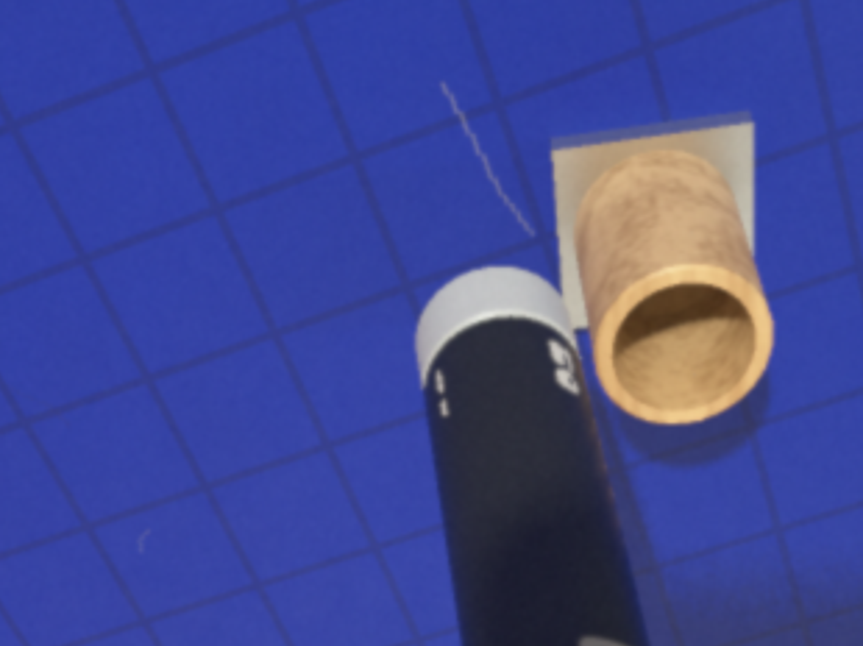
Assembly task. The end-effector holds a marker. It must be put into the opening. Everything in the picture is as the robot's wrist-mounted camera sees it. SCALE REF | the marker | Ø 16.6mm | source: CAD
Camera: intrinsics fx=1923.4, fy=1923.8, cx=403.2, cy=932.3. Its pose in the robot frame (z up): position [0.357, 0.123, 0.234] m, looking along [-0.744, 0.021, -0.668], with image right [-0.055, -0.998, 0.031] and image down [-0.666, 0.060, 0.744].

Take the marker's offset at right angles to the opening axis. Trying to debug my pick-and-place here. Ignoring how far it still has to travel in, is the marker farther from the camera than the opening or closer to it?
Closer

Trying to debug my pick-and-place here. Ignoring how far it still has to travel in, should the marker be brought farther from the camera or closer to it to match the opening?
Farther

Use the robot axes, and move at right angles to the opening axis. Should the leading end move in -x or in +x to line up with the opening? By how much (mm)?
15 mm -x

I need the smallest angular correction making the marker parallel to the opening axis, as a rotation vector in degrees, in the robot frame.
[-3, 2, 0]

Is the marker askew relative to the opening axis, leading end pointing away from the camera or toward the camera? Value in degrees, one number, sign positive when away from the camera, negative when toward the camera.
-2.4

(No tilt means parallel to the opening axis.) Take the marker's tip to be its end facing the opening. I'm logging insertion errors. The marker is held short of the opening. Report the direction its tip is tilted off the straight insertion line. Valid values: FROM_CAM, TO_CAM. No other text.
TO_CAM

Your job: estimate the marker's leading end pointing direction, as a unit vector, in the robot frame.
[0.03, 0.05, -1.00]

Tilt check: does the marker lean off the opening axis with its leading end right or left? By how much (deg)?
2.4° left

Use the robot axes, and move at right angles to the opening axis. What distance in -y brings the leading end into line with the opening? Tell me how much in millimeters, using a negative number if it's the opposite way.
23
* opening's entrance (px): (683, 348)
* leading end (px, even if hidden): (492, 332)
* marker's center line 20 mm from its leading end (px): (514, 445)
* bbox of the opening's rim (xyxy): [611, 282, 755, 411]
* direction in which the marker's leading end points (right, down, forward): [-0.08, -0.76, 0.64]
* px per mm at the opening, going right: 8.6
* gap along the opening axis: 18 mm
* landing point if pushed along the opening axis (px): (482, 246)
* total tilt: 3.4°
